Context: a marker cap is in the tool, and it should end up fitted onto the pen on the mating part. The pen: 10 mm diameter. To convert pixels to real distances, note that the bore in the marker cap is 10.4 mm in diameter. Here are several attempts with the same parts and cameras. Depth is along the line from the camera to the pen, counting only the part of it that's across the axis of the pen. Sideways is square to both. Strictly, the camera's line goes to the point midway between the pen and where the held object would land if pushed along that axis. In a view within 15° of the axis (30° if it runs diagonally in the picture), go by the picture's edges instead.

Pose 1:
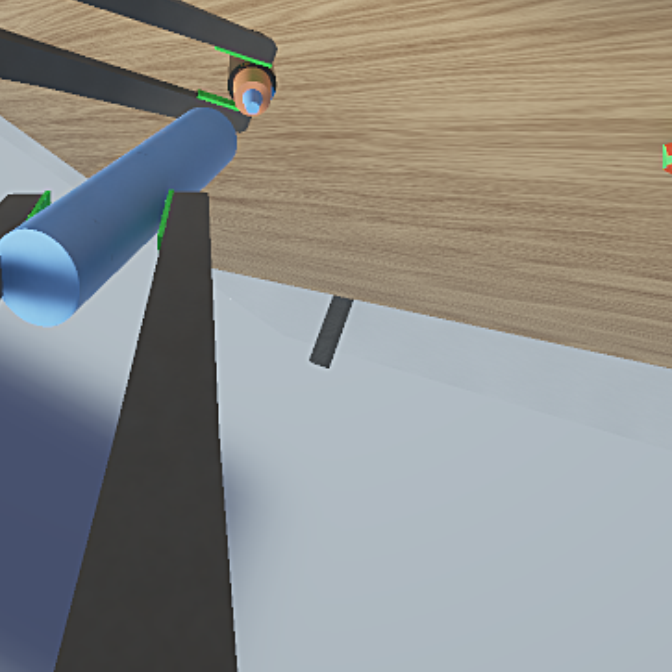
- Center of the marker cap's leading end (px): [207, 138]
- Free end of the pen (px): [252, 108]
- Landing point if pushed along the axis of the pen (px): [211, 107]
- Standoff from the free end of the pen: 21 mm

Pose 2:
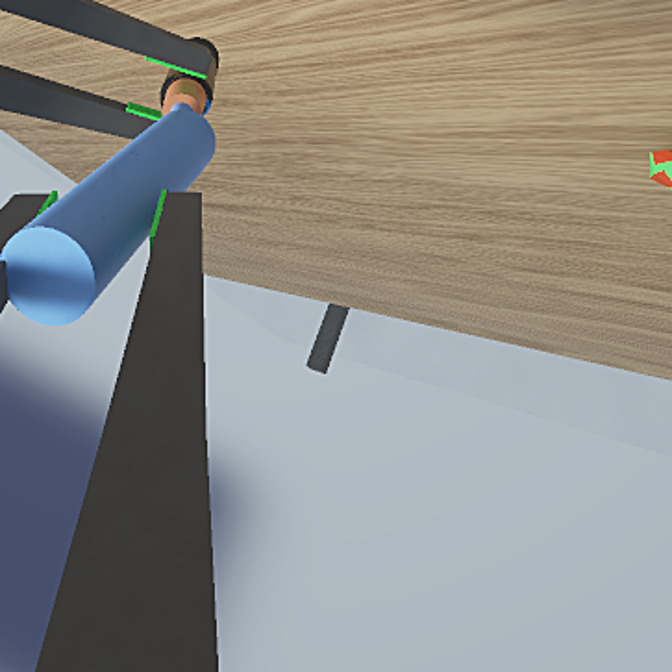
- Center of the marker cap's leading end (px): [184, 140]
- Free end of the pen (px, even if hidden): [178, 123]
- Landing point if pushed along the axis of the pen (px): [187, 128]
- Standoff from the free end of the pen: 7 mm

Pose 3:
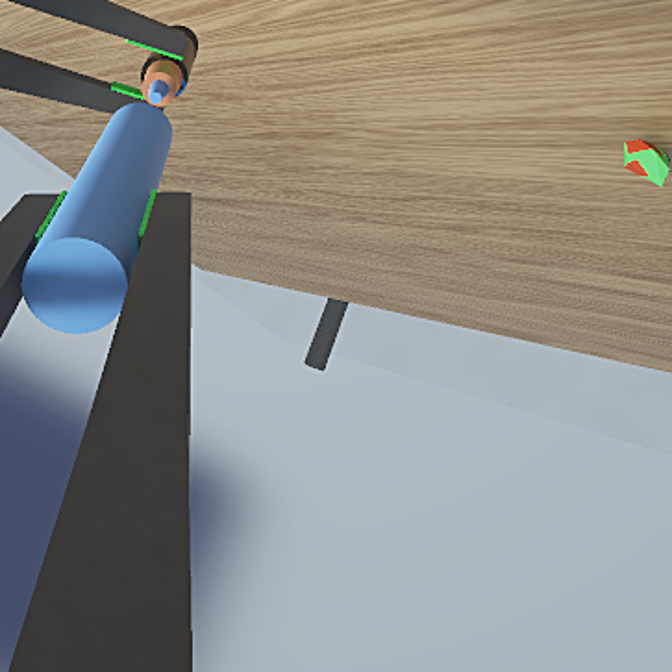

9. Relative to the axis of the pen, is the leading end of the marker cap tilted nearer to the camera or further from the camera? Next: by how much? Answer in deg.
0 deg
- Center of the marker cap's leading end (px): [140, 133]
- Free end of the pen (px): [155, 98]
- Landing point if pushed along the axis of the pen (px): [155, 98]
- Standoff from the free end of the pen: 25 mm
